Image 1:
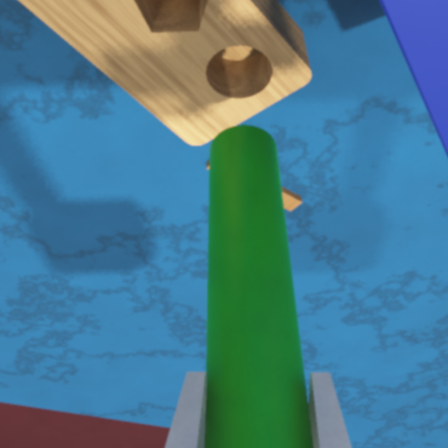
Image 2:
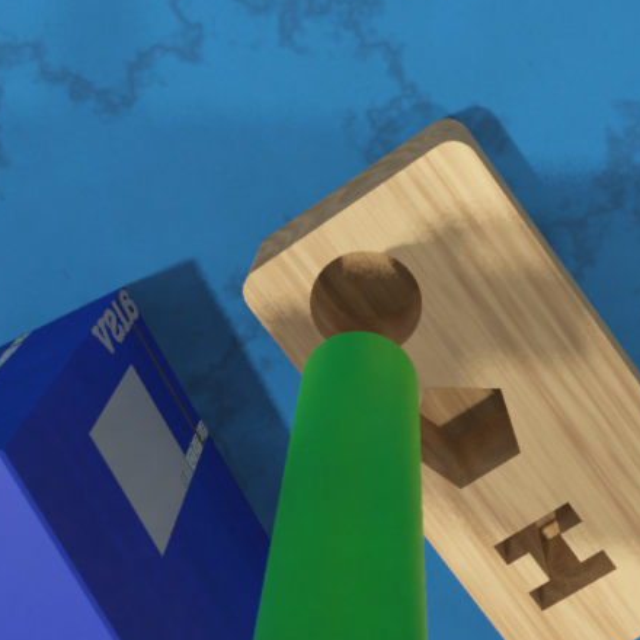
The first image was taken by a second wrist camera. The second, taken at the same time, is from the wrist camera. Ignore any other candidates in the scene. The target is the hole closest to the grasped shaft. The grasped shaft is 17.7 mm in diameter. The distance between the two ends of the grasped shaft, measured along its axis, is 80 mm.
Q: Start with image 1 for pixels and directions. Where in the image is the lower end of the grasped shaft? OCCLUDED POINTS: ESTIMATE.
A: [243, 147]
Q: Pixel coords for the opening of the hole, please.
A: [239, 73]
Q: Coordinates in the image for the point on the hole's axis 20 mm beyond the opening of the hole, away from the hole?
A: [241, 116]
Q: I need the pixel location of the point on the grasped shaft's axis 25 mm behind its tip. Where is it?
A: [246, 219]
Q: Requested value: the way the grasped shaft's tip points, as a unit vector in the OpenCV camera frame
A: [-0.05, -0.61, 0.79]
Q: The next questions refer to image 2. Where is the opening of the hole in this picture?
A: [365, 304]
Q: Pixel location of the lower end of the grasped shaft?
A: [359, 380]
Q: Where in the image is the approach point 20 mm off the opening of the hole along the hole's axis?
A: [362, 347]
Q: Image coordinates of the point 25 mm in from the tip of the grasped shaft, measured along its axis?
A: [353, 471]
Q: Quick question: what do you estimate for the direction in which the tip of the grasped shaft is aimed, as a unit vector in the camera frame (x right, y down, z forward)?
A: [0.07, -0.28, 0.96]
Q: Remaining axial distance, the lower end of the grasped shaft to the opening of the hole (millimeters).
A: 32.4 mm
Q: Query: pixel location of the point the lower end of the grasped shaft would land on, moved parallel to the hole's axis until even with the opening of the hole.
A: [366, 305]
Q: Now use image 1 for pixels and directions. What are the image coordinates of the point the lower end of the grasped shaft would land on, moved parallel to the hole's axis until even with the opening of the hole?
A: [239, 72]
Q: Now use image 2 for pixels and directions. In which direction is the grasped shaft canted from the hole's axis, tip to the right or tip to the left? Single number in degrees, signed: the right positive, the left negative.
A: 0
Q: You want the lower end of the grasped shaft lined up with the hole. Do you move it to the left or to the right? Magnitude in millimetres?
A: 0.1 mm left
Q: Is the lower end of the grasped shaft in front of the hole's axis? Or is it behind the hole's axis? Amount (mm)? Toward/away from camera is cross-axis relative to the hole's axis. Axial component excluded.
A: 0.2 mm behind
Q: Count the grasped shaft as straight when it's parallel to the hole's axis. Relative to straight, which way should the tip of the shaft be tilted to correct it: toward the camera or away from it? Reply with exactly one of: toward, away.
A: away
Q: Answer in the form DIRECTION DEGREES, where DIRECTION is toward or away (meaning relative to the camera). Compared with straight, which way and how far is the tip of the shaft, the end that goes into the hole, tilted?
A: toward 3
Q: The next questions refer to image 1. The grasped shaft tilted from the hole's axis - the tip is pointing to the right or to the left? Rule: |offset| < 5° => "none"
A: none
